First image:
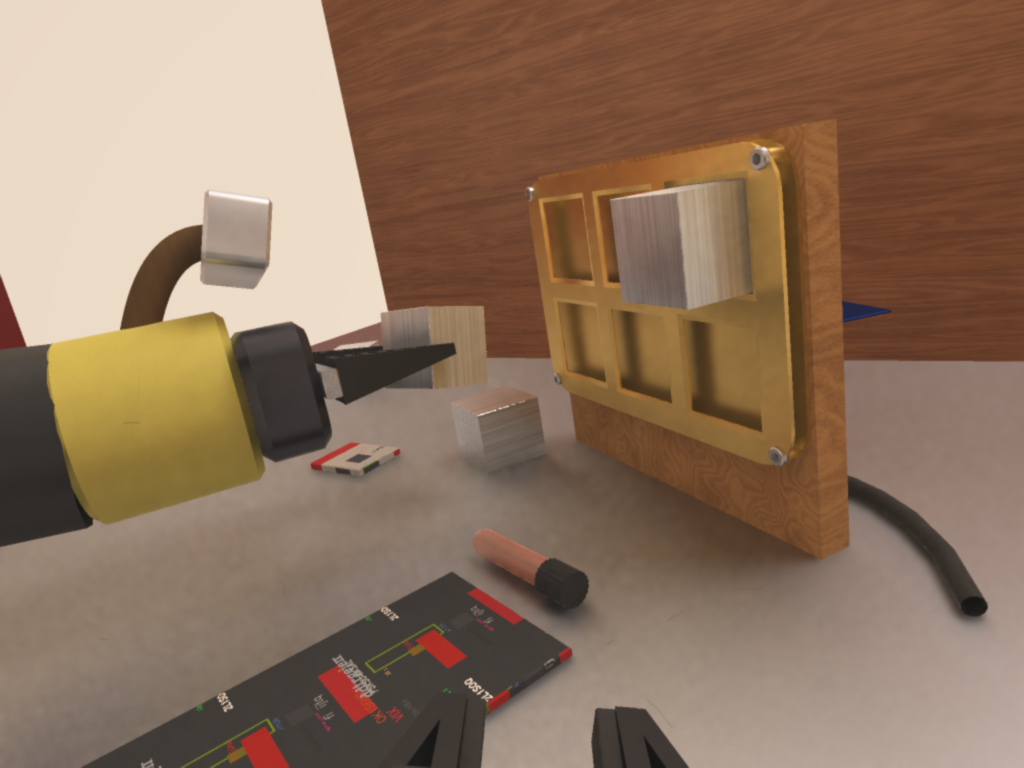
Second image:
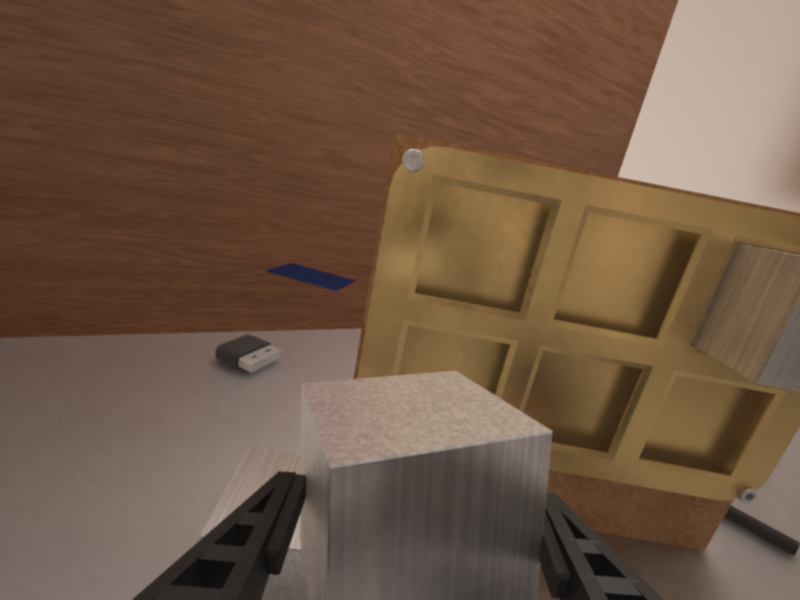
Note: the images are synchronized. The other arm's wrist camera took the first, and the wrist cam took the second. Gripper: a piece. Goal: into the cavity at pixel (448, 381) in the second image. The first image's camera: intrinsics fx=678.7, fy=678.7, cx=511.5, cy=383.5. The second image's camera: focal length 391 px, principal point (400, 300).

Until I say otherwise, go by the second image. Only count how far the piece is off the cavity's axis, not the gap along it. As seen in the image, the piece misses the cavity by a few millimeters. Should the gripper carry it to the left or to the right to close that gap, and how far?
To the right, 18.9 mm

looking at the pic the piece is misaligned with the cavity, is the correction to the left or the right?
to the right

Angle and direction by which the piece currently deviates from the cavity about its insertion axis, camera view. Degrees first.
7° counterclockwise

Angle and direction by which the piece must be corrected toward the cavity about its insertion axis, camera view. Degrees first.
7° clockwise

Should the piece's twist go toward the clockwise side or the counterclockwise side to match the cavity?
clockwise

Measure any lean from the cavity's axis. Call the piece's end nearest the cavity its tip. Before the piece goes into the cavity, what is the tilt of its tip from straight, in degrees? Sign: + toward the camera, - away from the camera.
-9°

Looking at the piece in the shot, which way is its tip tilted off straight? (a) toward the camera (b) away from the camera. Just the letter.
b

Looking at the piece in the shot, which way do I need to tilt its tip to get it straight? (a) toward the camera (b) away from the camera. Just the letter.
a

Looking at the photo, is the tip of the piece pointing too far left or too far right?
It's pointing too far left.

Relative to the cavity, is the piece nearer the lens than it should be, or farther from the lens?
Nearer
